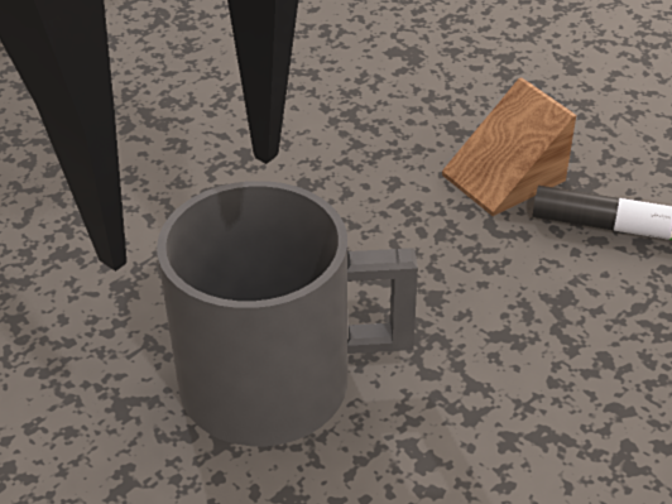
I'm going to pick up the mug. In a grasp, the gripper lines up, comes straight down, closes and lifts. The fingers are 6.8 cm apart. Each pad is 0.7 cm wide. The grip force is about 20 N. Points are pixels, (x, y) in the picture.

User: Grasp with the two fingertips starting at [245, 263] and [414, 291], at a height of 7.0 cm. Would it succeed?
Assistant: Yes
